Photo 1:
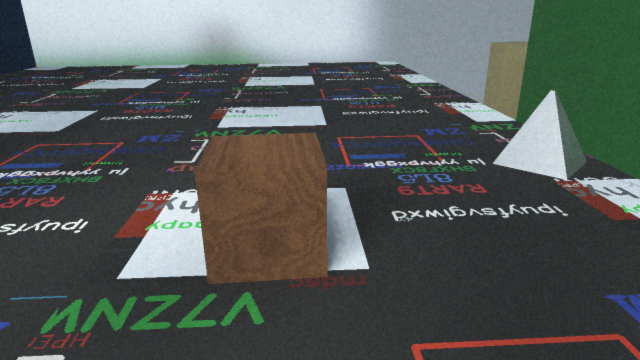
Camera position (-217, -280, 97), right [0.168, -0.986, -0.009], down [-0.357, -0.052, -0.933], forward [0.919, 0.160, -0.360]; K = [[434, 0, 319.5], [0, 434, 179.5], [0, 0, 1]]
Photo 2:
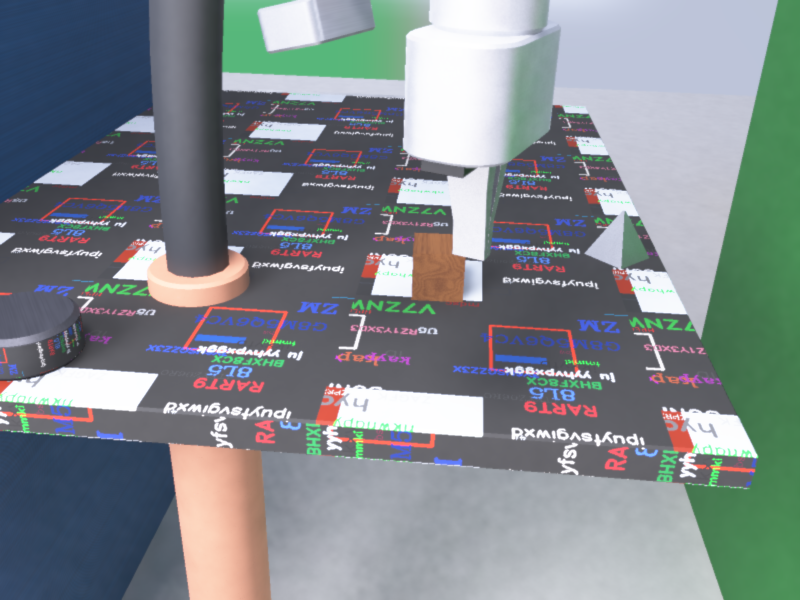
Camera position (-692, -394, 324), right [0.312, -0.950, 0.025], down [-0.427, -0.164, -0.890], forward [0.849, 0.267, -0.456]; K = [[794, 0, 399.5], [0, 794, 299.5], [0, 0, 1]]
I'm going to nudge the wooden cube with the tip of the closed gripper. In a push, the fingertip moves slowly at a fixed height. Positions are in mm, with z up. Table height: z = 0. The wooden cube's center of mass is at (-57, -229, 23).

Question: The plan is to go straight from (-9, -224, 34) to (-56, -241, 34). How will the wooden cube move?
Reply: It slides, and turns clockwise by about 35° (seen from above).
